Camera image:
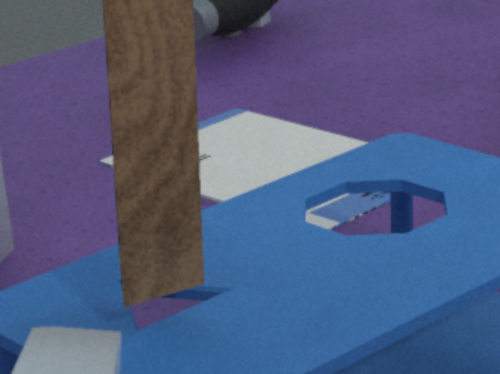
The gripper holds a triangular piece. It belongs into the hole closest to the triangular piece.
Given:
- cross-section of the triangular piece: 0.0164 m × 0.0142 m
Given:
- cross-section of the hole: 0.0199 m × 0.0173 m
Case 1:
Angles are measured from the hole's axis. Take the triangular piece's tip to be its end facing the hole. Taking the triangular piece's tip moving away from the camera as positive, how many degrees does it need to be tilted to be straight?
3°

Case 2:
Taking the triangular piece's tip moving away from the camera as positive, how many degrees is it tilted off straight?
-3°

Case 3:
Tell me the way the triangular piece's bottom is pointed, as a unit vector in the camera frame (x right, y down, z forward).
[0.04, 0.89, 0.45]

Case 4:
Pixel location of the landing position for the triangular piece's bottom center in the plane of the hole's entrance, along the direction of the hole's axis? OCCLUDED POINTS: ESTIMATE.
[152, 315]

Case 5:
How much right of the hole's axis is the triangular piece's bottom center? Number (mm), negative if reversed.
-2

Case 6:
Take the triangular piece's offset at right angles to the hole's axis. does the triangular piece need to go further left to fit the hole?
no

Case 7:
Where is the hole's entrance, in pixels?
[162, 299]

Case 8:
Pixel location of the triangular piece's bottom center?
[149, 287]

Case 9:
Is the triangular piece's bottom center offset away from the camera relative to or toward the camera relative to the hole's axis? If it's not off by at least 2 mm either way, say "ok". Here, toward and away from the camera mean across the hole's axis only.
toward

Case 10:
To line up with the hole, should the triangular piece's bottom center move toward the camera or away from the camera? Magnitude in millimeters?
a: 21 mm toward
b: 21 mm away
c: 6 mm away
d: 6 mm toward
c

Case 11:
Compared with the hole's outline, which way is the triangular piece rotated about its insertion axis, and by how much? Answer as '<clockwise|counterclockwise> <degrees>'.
clockwise 6

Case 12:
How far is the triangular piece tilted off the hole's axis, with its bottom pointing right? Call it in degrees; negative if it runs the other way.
-3

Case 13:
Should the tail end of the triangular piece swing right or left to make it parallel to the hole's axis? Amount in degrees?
3 degrees left

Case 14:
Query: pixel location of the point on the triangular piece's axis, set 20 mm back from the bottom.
[143, 176]

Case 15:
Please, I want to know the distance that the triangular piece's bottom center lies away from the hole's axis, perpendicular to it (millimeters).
7
